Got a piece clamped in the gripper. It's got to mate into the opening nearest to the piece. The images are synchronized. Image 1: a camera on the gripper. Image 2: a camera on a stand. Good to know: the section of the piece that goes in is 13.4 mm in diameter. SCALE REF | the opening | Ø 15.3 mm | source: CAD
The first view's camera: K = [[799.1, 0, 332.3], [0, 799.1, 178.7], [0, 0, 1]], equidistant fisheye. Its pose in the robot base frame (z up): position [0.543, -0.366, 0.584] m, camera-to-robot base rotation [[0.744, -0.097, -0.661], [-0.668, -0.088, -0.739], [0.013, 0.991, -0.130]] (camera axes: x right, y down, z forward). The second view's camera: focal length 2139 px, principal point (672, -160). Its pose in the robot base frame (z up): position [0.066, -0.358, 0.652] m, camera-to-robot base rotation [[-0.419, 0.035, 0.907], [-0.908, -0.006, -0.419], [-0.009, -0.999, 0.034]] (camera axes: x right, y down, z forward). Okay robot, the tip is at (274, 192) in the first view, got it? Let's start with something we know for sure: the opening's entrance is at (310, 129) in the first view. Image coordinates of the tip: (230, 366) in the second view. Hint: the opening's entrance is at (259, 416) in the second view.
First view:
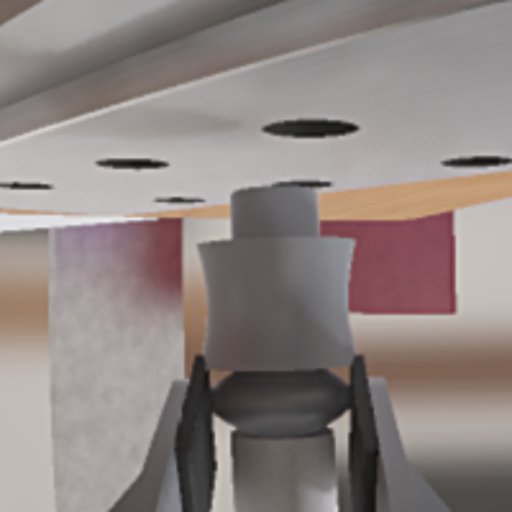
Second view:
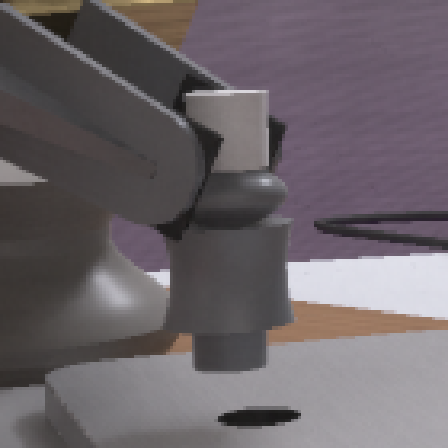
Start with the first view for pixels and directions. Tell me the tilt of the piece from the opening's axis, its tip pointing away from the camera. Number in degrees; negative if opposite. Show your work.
If it were straight, the piece would be seen about 83° from end-on
It's seen about 82° from end-on
Its back end leans 83 - 82 = 1° nearer to the camera, so its tip points further from the camera
Answer: 1
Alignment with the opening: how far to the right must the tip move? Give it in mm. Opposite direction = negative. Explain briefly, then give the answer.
Tip at (274, 192), opening at (310, 129)
Gap along the axis ≈ 10.1 mm
Pushed straight in, it lands at (274, 126)
Its miss has a component of 36.7 px to the left
Scale that way ≈ 6.49 px/mm
Offset = 36.7 / 6.49 = 5.7 mm
Answer: 5.7
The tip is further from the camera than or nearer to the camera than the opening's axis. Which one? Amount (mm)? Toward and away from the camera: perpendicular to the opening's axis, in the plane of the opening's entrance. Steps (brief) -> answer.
The first view: tip at (274, 192), opening at (310, 129)
The second view: tip at (230, 366), opening at (259, 416)
Let g be the gap along the axis, d the offset away from the first view's camera, and s the offset to the right in the first view
s ≈ -5.7 mm
In the first view it looks 9.4 mm out along the axis: 0.98 g + 0.19 d = 9.4
In the second view it looks -5.1 mm across the axis (right is positive): 0.86 d + 0.51 s = -5.1
Solving: g = 10.1 mm, d = -2.5 mm
Answer: 2.5 mm nearer
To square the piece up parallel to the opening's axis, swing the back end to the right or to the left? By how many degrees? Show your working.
Tip at (274, 192)
30 mm back along its center line: (280, 392)
If it were straight, that would be at (276, 391)
The difference has a component of 4.3 px to the right
At about 6.72 px/mm, that's 4.3 / 6.72 = 0.6 mm
Its back end leans asin(0.6 / 30) = 1° that way, so its tip points to the left
Answer: 1° left
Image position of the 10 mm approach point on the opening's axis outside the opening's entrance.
(311, 193)
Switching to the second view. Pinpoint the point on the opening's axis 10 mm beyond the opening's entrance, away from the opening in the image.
(258, 362)
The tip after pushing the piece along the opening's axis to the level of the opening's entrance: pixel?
(230, 422)
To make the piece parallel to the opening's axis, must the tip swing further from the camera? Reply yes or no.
yes
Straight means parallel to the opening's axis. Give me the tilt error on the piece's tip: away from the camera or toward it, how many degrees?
Toward the camera, 2°
